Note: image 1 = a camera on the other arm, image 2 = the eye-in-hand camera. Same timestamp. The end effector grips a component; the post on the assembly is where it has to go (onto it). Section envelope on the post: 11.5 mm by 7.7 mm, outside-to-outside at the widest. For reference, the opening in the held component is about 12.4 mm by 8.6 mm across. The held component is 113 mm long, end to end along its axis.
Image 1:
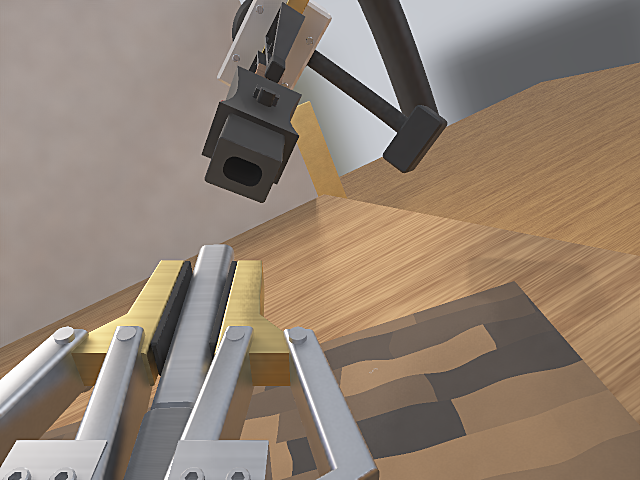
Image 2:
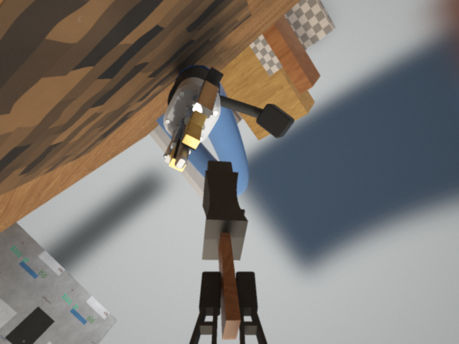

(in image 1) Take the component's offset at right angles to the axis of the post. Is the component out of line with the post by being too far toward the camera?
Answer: Yes

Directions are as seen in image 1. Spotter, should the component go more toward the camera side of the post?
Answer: No

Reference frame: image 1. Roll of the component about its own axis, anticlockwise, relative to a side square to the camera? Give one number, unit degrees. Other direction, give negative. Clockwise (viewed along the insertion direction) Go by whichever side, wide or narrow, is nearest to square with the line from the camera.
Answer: +6

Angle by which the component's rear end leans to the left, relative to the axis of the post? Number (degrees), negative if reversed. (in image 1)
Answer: -1

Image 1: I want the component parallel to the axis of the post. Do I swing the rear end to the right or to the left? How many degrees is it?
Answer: 1 degree left

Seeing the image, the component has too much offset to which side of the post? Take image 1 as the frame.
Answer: The right

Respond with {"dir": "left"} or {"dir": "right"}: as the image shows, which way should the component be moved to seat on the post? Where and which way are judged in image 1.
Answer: {"dir": "left"}

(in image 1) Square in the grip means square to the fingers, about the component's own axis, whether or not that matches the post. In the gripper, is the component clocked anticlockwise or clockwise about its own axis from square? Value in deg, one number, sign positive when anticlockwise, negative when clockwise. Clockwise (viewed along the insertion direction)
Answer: -6

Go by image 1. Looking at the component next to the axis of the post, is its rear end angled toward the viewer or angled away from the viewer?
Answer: Toward

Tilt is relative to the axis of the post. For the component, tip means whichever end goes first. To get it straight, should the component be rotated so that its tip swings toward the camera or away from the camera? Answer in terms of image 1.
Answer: Toward the camera

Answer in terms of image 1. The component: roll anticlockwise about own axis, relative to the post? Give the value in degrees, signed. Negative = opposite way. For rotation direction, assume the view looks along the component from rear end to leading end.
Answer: +25

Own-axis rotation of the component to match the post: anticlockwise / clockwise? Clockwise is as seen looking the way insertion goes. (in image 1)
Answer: Clockwise

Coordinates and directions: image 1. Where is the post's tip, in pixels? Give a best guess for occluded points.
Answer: (218, 251)

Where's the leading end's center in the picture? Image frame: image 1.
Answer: (242, 171)

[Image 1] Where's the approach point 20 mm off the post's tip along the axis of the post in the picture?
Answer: (225, 221)

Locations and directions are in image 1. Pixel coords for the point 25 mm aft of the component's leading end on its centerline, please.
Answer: (251, 140)

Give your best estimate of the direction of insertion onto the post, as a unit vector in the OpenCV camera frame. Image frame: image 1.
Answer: [0.04, 0.54, -0.84]

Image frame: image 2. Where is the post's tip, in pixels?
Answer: (180, 163)

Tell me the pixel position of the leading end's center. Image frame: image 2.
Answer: (218, 173)

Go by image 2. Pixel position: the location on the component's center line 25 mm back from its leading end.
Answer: (220, 193)

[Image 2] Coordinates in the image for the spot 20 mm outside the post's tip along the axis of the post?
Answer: (177, 178)

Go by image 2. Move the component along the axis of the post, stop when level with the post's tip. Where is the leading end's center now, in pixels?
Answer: (218, 169)

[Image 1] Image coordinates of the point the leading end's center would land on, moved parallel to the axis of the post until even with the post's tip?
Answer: (240, 179)

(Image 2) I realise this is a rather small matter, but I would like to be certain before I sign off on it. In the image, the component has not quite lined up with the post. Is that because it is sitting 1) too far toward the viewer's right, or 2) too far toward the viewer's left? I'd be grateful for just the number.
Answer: 1

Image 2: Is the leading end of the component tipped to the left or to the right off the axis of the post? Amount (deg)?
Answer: 3 degrees left

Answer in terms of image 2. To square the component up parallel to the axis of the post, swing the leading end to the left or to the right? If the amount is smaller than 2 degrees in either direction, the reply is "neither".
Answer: Right
